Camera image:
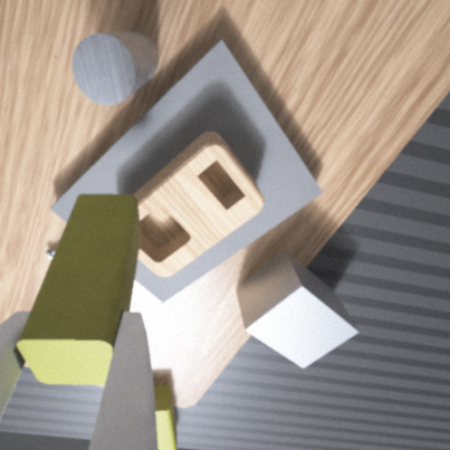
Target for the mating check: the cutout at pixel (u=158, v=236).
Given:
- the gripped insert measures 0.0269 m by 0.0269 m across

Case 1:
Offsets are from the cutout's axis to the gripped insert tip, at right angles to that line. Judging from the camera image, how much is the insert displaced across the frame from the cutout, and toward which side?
25.2 mm toward the left

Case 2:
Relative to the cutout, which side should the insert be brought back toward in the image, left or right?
Right

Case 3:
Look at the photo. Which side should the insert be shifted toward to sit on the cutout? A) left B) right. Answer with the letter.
B

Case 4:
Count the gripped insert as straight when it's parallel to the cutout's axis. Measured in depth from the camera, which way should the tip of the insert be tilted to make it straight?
Away from the camera

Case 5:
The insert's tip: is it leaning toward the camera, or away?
toward

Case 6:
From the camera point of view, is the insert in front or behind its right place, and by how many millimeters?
In front, 15.1 mm
